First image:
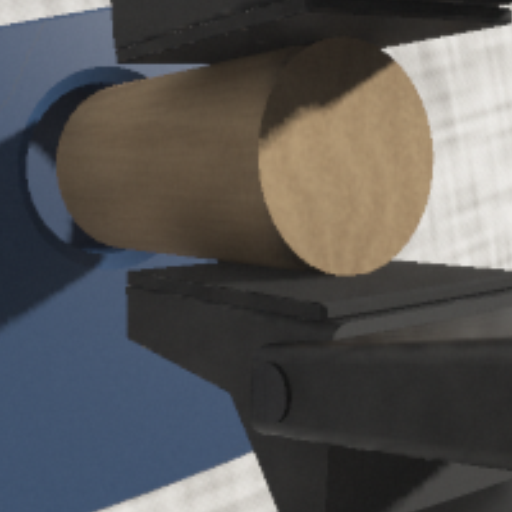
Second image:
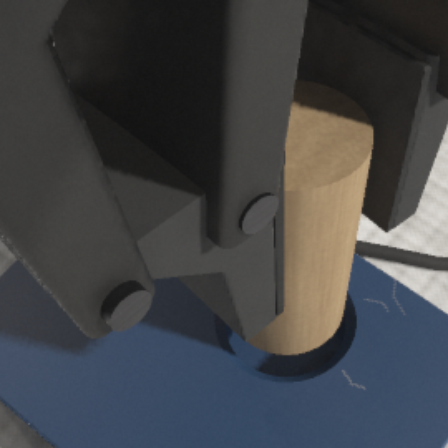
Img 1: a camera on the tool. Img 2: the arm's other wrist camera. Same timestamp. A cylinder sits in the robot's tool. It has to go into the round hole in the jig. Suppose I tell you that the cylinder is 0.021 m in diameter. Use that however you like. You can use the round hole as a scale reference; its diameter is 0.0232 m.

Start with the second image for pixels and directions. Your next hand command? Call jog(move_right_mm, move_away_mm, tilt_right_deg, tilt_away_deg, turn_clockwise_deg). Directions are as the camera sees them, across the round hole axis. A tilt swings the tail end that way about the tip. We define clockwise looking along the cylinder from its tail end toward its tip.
jog(-0.1, 0.0, 0, 0, 0)
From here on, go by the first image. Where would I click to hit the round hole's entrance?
[112, 167]
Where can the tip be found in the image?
[131, 166]
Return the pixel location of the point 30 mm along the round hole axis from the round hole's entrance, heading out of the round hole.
[237, 161]
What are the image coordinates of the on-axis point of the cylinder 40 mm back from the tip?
[327, 157]
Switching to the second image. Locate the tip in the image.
[286, 303]
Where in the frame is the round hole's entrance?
[285, 317]
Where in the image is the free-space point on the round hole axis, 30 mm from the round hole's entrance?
[287, 221]
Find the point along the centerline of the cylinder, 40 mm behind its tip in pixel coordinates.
[288, 150]
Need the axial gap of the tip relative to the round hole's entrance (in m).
0.005 m
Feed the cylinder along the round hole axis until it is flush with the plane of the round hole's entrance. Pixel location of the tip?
[285, 317]
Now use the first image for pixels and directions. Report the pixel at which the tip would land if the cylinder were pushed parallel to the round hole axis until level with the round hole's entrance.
[112, 167]
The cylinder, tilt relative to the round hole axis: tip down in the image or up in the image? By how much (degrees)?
Up, 0.1 degrees
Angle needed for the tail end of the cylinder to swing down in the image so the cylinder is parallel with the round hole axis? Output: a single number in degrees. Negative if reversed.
-0.1
